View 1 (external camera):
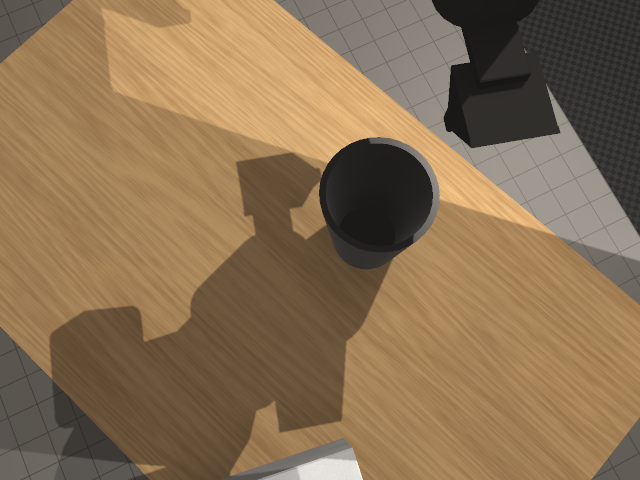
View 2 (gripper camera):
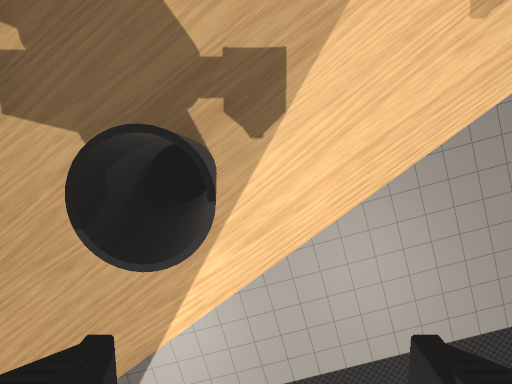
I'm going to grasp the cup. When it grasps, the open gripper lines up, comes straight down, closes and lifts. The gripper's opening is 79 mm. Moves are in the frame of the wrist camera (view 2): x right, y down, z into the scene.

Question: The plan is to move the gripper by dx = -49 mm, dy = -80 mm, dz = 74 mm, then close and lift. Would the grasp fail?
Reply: Yes

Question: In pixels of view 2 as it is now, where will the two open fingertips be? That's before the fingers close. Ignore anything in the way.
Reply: (63, 118) and (237, 117)

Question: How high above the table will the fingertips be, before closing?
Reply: 69 mm
